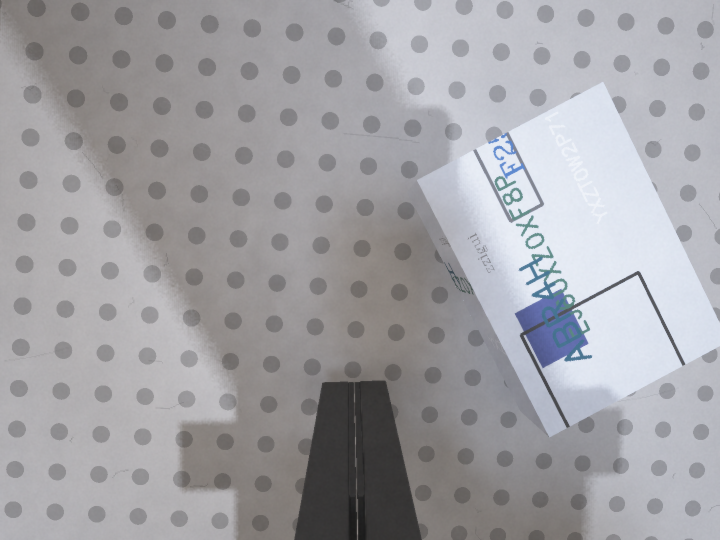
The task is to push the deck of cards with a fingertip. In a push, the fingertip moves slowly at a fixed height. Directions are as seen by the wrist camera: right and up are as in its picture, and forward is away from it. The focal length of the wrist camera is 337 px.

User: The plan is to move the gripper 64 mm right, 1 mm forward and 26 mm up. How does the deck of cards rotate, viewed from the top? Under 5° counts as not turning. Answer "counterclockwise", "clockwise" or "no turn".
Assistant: counterclockwise
